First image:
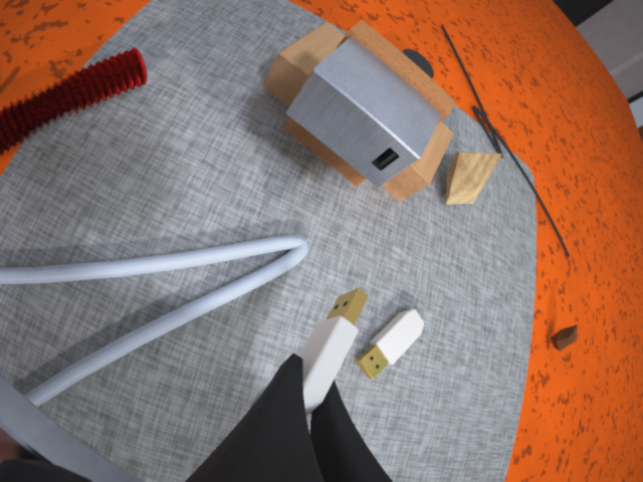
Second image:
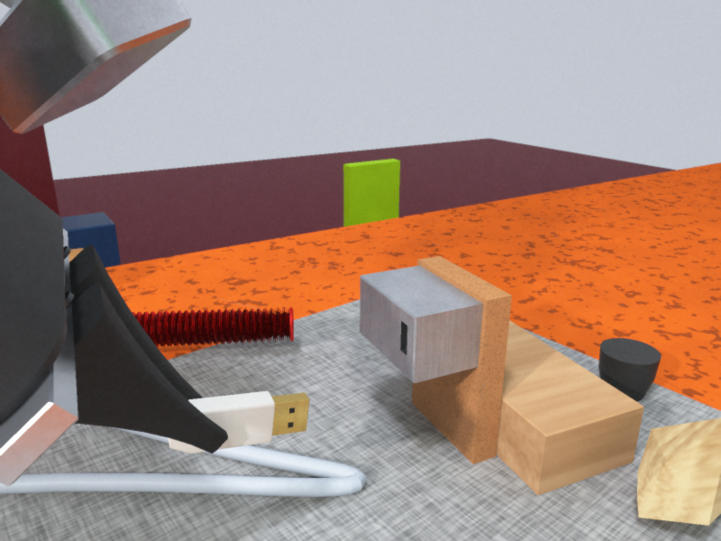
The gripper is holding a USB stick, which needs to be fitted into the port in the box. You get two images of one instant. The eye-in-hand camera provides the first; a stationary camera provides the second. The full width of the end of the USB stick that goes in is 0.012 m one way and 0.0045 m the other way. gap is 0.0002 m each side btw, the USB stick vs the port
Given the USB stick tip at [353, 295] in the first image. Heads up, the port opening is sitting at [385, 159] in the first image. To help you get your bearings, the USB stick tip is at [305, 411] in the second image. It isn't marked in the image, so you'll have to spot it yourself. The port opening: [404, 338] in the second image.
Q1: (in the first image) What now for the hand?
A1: Swing the USB stick's rear end 7 degrees away from the camera, pivoting on its leading end. Move the USB stick 13.0 mm left and 14.0 mm toward the camera. Then guide it straight in.

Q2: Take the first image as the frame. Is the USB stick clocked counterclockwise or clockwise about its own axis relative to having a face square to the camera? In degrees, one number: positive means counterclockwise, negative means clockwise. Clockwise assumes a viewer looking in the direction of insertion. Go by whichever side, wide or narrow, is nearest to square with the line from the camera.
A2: -24
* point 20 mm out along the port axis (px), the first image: [362, 197]
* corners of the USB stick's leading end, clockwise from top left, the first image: [338, 295], [358, 287], [369, 295], [348, 303]
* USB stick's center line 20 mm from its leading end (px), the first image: [326, 347]
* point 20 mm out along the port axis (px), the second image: [355, 348]
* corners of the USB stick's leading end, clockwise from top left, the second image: [305, 392], [310, 399], [306, 431], [302, 423]
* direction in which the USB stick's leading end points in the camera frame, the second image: [0.91, -0.02, 0.42]
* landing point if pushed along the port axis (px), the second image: [426, 380]
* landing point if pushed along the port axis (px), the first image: [403, 198]
